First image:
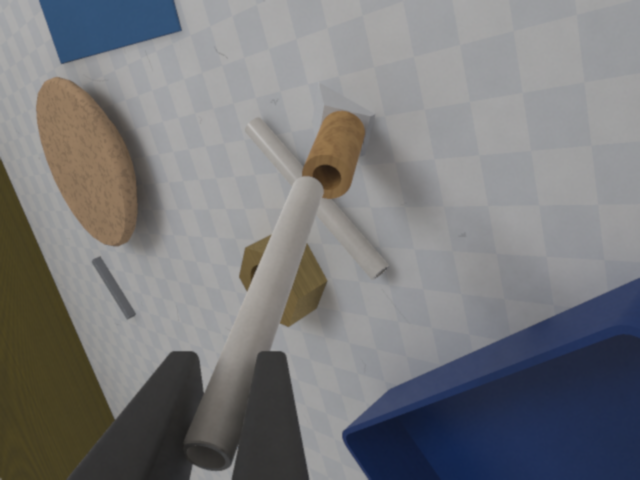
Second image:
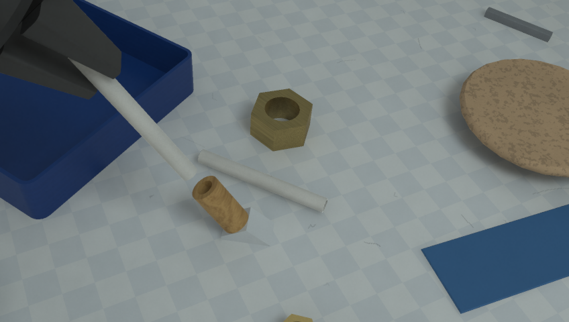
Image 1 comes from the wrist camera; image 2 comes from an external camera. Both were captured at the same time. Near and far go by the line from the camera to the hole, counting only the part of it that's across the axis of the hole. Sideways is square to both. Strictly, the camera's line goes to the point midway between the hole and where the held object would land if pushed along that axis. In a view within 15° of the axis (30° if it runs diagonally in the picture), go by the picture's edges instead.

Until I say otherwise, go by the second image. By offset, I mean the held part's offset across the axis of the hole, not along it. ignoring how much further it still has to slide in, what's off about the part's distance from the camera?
it's too close
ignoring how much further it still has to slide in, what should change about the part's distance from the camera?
make it farther
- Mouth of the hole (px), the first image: (326, 177)
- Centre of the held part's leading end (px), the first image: (308, 189)
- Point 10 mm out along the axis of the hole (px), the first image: (321, 193)
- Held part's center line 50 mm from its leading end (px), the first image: (264, 304)
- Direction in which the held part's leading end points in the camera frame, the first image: [0.19, -0.61, 0.77]
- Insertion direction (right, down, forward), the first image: [0.19, -0.61, 0.77]
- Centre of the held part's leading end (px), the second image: (189, 173)
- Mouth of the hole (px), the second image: (204, 187)
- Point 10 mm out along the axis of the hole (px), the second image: (194, 176)
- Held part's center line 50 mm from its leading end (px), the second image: (130, 110)
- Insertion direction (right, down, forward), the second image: [0.48, 0.64, 0.61]
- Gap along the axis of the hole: 17.7 mm
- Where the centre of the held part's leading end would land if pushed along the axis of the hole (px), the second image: (207, 193)
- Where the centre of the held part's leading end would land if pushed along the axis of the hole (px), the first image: (319, 161)
